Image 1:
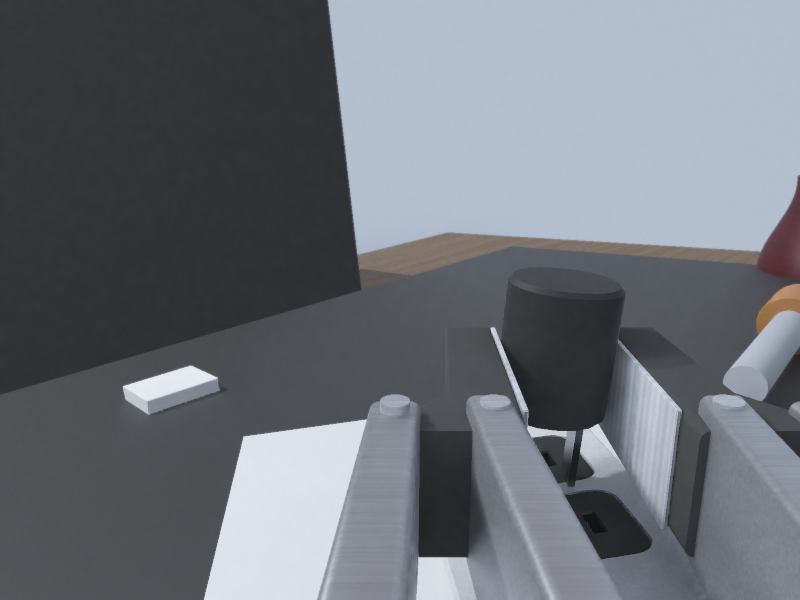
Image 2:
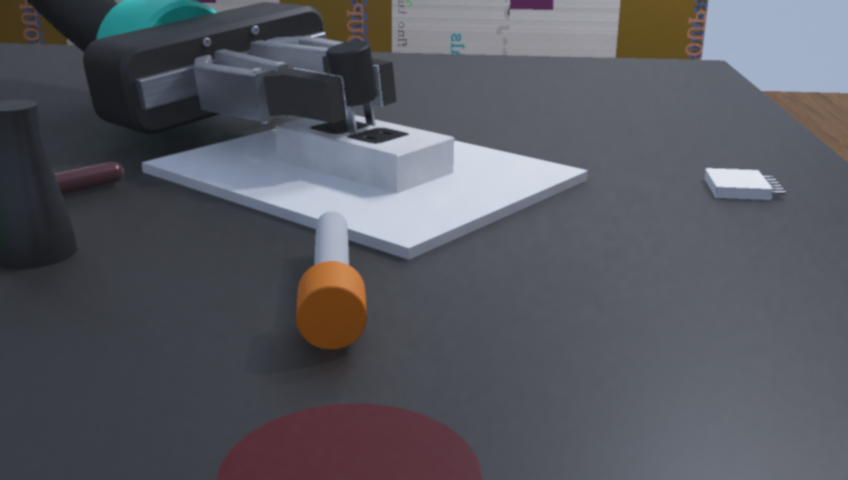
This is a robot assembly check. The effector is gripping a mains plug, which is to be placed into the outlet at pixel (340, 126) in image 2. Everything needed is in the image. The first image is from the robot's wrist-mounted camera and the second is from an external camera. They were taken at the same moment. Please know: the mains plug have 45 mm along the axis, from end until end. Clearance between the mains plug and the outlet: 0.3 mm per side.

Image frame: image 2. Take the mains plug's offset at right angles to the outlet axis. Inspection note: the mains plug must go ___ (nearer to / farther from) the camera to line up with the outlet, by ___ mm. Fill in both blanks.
Farther from, 12 mm

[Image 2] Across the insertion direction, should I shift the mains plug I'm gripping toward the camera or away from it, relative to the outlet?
I should shift it away from the camera.

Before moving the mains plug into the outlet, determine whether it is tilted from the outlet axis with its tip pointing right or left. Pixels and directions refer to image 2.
right

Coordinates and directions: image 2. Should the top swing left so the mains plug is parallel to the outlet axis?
no

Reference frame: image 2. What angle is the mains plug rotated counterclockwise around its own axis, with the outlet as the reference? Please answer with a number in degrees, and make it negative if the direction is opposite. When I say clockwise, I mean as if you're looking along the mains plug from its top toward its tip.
-7

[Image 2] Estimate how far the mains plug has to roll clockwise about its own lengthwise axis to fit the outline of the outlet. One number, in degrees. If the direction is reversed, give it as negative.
-7

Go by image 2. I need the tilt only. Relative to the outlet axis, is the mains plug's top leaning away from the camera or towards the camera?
towards

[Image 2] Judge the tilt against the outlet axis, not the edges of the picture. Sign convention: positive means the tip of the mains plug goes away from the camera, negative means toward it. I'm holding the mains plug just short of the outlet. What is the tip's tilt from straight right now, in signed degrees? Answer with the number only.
4
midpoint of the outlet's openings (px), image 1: (562, 526)
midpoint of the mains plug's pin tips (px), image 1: (538, 478)
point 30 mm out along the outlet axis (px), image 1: (555, 381)
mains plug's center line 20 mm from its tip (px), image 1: (550, 393)
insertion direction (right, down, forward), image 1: [0.10, 0.97, 0.24]
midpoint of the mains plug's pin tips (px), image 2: (362, 129)
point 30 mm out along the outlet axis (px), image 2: (338, 71)
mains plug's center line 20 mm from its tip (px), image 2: (355, 93)
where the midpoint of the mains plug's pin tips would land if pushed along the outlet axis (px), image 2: (362, 131)
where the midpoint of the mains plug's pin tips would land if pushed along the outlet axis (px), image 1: (538, 484)

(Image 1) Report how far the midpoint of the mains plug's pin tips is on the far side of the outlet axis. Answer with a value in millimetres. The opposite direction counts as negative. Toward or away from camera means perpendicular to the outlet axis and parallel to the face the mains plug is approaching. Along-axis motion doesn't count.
16

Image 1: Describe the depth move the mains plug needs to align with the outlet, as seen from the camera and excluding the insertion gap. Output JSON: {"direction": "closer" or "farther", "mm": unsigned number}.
{"direction": "closer", "mm": 16}

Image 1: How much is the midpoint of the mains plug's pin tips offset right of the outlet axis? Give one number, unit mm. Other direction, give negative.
-4

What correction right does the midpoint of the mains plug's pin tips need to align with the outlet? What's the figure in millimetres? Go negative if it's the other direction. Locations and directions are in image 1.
4
